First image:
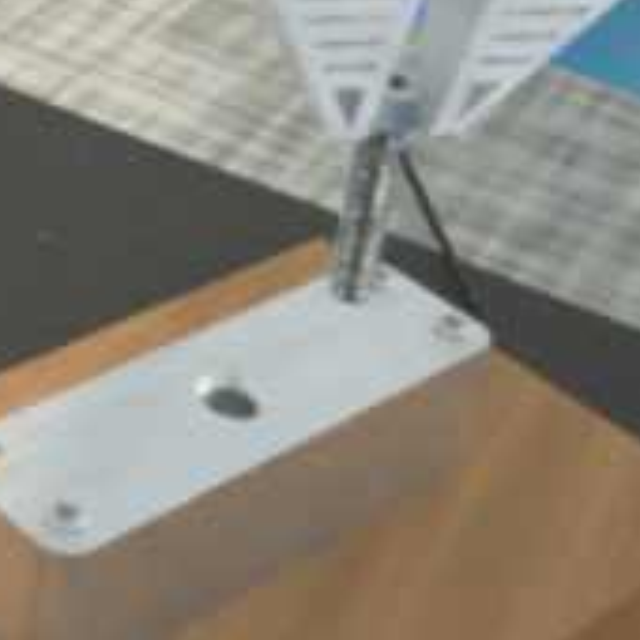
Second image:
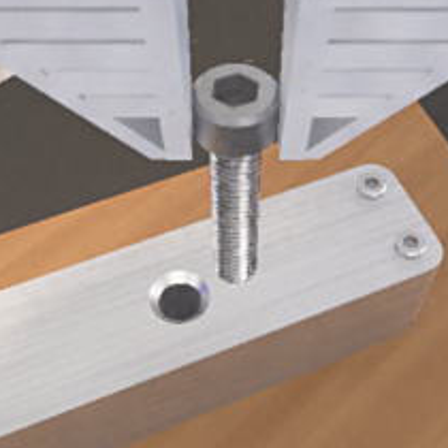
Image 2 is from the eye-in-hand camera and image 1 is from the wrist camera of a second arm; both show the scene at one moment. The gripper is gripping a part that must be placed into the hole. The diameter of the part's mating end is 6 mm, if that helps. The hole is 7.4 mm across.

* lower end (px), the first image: (349, 293)
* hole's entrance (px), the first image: (233, 395)
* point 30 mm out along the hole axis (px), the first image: (272, 212)
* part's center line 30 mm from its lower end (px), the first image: (388, 90)
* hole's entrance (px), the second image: (179, 297)
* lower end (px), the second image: (235, 267)
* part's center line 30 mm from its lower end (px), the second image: (235, 99)
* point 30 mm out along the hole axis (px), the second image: (165, 184)
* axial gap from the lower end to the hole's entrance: 21.6 mm
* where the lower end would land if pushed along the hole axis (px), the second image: (234, 337)
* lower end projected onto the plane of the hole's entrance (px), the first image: (317, 424)

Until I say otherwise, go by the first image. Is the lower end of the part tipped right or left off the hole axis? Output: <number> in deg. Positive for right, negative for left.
2

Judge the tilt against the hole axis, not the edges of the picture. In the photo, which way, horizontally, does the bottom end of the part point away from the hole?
Right

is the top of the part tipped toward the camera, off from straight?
no

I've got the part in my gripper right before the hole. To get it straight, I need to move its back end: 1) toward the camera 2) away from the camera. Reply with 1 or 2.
1

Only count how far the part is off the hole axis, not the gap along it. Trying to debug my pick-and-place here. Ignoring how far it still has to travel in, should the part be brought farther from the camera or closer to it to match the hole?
Farther
